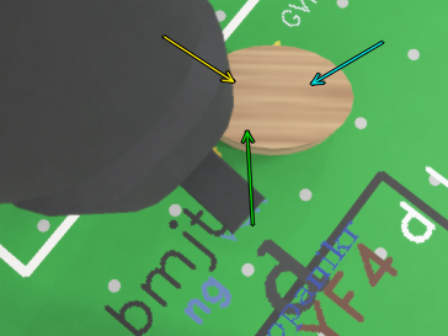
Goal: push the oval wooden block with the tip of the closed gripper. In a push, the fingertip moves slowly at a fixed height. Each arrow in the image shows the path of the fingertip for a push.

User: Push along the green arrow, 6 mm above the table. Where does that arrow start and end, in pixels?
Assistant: From [252, 224] to [247, 131]

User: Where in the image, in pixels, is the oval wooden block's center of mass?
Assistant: [272, 102]

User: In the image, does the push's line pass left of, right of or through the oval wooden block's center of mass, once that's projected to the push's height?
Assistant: Left of it

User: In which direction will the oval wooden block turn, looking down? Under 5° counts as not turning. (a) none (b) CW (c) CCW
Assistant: b
